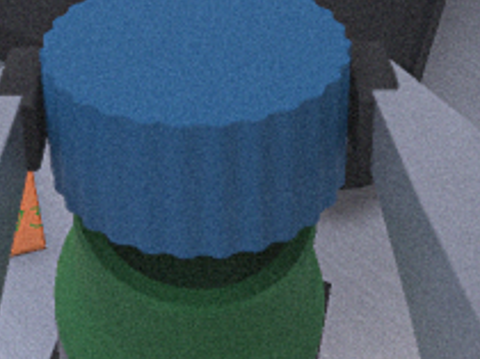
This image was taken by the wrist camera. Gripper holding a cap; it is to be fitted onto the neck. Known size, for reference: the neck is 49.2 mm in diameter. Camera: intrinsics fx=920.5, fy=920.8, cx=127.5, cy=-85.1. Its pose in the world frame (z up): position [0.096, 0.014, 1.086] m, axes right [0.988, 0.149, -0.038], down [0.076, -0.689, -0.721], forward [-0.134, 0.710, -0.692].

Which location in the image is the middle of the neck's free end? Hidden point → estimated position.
(194, 194)
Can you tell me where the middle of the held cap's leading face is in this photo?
(196, 155)
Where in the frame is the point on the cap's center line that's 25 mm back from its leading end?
(193, 40)
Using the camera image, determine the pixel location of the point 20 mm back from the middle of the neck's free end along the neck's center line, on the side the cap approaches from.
(198, 131)
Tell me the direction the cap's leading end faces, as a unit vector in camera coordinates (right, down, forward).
[0.05, 0.93, 0.36]
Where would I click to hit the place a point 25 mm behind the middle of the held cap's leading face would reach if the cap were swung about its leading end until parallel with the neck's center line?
(202, 67)
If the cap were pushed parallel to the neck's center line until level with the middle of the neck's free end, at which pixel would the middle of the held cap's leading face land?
(194, 195)
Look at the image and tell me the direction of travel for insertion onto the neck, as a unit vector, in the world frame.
[-0.02, -0.10, -1.00]
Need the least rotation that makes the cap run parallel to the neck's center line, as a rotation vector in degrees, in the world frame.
[17, 5, -1]
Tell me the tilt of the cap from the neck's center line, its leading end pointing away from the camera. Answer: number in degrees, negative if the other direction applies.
-17
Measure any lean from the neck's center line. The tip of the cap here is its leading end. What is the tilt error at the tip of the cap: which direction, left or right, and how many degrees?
Right, 4°
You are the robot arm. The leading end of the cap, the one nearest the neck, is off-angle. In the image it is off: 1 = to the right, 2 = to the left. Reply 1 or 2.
1
